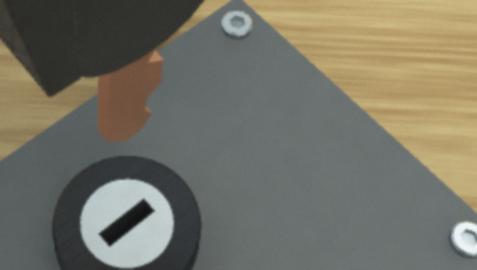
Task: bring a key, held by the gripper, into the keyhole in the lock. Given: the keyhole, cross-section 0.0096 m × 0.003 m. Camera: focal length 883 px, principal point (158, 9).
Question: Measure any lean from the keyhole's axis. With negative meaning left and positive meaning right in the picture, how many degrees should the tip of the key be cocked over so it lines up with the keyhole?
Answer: 2°

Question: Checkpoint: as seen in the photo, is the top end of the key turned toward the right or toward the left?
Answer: right

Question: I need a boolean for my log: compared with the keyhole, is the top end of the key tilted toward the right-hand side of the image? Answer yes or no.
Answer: yes

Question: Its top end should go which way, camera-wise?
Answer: Toward the camera.

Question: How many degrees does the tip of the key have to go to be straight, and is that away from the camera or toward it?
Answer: 2°, away from the camera

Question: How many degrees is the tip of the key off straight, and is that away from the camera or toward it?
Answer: 2°, toward the camera

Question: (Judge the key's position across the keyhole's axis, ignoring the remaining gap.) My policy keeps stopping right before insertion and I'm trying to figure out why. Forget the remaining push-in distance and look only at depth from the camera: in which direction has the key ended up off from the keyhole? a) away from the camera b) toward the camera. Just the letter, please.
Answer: a

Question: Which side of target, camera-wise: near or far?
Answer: Far.
